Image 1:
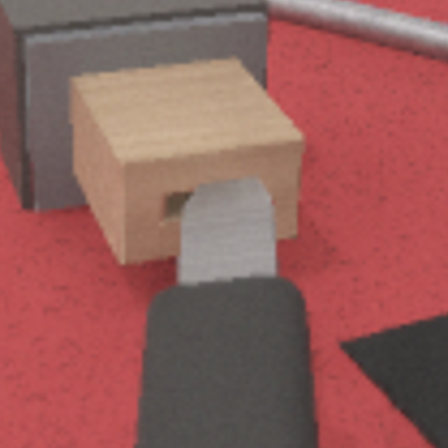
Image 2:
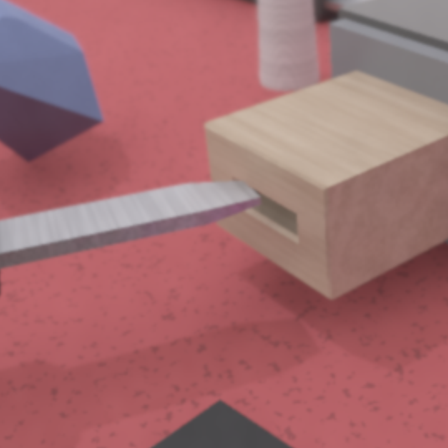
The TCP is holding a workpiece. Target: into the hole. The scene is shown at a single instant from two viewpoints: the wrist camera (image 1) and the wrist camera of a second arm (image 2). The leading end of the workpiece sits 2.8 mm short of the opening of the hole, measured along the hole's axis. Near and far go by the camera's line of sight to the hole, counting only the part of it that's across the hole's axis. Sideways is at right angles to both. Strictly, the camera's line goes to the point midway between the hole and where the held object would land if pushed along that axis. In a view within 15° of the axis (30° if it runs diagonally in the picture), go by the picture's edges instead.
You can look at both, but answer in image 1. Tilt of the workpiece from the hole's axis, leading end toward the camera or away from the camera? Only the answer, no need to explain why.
away
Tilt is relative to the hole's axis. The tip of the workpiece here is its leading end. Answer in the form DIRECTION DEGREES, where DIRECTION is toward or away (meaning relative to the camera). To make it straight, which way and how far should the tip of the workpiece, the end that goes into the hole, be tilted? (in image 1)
toward 10
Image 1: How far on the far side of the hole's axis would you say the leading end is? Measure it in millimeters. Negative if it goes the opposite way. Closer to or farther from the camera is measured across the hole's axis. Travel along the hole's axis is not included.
-3
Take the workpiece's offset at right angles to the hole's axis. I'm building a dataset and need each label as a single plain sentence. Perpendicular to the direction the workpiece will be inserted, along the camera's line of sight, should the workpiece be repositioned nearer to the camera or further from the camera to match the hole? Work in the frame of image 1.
It should be repositioned further from the camera.
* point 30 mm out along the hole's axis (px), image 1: (283, 308)
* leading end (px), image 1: (228, 183)
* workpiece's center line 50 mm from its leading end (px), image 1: (228, 387)
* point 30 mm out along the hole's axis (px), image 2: (76, 289)
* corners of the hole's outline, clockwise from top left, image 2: (234, 181), (294, 215), (295, 238), (236, 202)
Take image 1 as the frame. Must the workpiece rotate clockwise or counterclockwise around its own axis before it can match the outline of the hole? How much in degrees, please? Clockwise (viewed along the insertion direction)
clockwise, 10 degrees
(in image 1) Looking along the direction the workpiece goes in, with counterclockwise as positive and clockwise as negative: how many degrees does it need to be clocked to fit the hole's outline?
-10°
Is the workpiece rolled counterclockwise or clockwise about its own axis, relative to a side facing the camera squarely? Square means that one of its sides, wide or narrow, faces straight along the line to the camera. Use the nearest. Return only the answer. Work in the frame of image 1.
counterclockwise
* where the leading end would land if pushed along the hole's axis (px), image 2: (267, 185)
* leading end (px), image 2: (251, 191)
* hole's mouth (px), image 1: (212, 201)
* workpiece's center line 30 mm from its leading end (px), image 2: (31, 237)
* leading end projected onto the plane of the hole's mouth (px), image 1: (222, 174)
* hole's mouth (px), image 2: (264, 209)
